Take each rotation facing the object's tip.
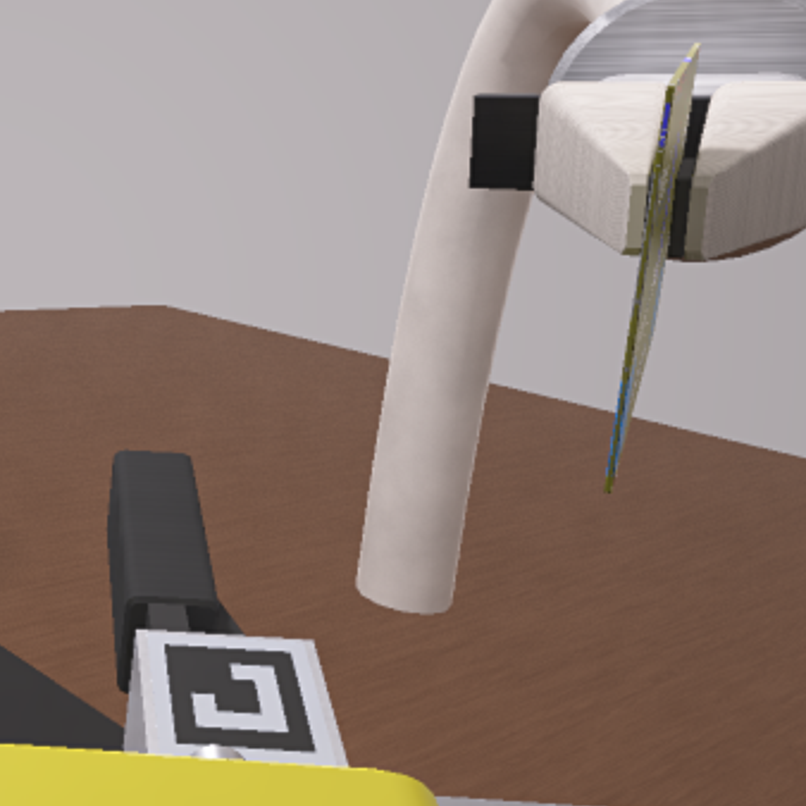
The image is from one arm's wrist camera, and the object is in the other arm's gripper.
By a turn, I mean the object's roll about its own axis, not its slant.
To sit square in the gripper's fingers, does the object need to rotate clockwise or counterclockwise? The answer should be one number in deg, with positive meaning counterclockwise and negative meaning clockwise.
+3
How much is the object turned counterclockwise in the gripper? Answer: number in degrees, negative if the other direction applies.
-3
